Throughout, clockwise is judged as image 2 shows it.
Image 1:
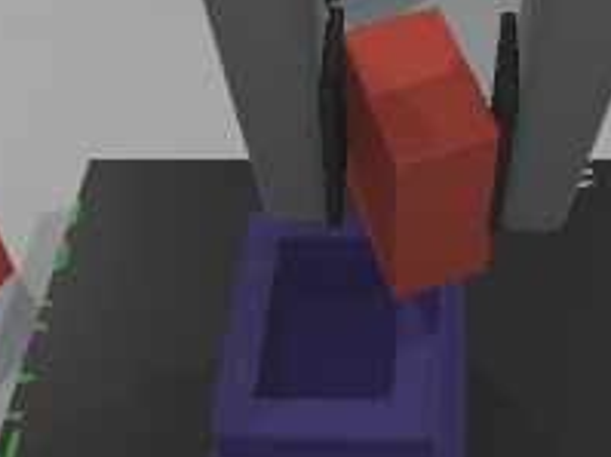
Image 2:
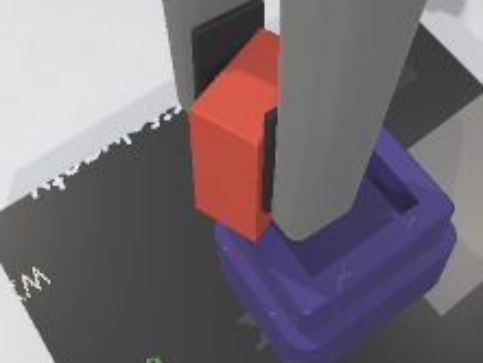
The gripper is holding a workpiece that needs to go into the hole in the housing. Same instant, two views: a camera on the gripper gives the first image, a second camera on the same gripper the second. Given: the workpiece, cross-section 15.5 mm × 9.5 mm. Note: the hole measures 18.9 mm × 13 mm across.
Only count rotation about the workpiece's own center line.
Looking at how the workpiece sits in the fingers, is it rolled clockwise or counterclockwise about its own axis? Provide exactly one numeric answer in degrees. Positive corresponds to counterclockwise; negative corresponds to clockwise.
+22
